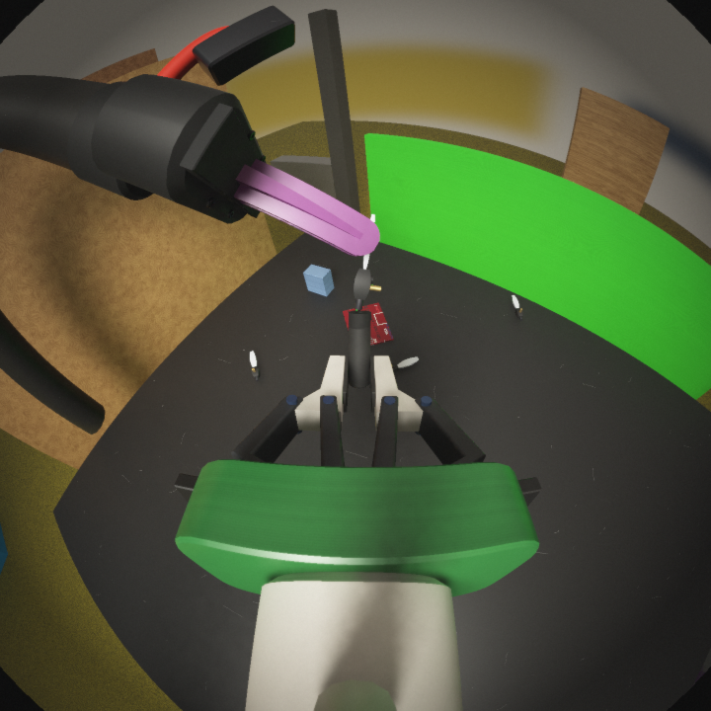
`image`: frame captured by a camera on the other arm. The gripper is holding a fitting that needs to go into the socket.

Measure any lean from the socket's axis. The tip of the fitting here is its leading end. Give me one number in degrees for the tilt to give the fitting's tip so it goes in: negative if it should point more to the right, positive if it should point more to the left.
-9°

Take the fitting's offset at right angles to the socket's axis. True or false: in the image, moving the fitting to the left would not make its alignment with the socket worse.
False

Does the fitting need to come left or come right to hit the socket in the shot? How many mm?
Right, 1 mm

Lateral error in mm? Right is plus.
-1 mm
